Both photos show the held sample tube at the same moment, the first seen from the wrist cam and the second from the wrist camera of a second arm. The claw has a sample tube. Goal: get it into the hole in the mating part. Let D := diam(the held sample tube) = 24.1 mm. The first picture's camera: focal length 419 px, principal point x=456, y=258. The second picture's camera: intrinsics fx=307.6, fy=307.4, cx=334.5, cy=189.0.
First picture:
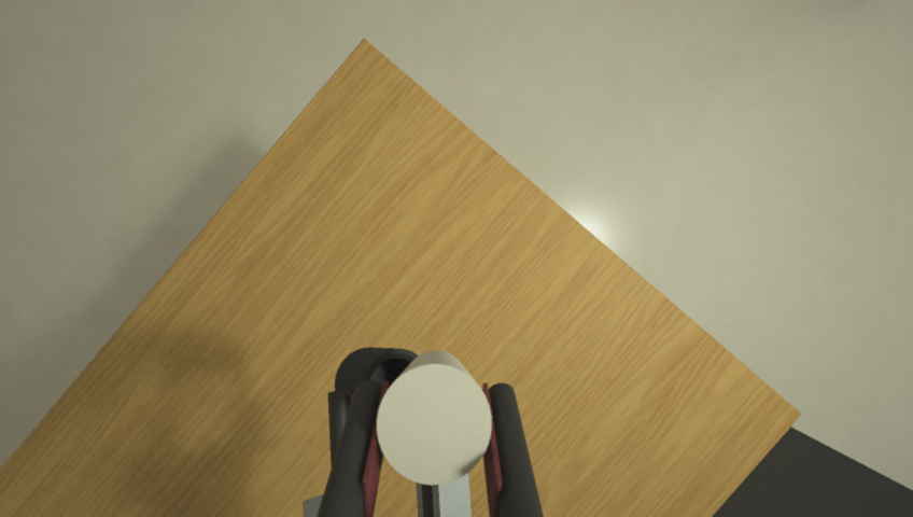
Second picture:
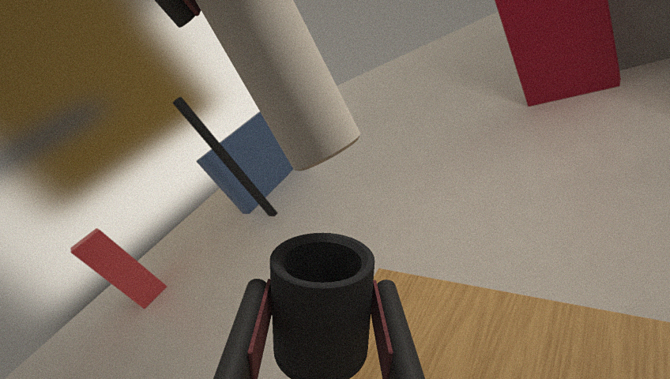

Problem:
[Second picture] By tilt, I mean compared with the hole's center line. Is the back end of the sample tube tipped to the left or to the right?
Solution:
left
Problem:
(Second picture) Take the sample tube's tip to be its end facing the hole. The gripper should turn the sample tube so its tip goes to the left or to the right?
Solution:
So the tip goes to the left.
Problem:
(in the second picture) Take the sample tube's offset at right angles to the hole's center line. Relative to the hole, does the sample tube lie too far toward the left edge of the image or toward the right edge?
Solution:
It lies too far toward the right edge.
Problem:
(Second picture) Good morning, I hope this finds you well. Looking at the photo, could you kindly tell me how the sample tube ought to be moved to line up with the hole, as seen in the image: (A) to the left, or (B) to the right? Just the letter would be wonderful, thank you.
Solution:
A
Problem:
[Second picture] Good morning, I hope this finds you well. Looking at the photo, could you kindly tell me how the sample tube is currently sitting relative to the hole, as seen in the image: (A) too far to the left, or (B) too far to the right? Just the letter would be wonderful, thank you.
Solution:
B
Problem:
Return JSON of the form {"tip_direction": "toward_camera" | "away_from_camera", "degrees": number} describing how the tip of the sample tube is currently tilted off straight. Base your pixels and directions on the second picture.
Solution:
{"tip_direction": "toward_camera", "degrees": 3}
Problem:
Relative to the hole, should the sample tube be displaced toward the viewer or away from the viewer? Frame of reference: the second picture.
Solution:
Toward the viewer
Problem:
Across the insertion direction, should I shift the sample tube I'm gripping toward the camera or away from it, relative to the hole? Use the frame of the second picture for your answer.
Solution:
I should shift it toward the camera.
